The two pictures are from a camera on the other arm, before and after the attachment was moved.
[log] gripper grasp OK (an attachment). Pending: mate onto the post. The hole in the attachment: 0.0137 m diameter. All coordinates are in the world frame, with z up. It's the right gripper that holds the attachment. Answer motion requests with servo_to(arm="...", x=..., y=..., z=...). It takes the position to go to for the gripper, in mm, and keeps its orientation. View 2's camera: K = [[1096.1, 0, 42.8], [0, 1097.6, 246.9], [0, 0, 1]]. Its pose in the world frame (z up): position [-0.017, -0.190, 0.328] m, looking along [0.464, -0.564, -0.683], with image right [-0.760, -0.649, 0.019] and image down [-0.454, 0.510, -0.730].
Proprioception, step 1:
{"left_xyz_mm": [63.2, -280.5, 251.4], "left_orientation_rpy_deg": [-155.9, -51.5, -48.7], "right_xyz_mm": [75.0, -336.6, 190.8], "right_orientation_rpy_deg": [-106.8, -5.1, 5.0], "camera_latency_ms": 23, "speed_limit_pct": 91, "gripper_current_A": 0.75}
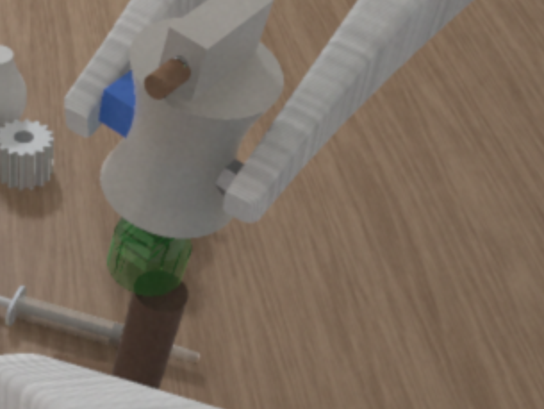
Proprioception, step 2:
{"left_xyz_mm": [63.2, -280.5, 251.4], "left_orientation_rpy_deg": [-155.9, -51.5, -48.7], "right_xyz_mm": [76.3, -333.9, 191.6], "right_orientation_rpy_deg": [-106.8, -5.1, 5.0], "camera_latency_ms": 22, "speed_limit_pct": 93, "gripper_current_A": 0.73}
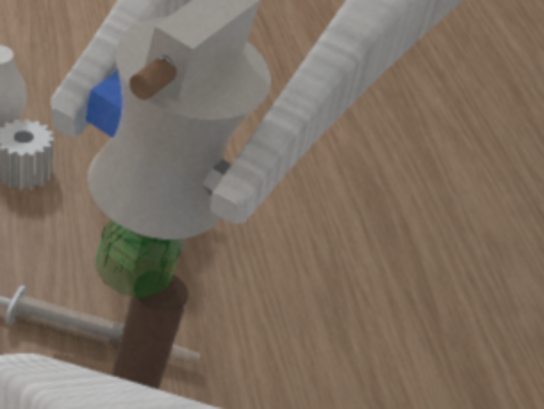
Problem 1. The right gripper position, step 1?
[75.0, -336.6, 190.8]
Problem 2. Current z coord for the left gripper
251.4 mm
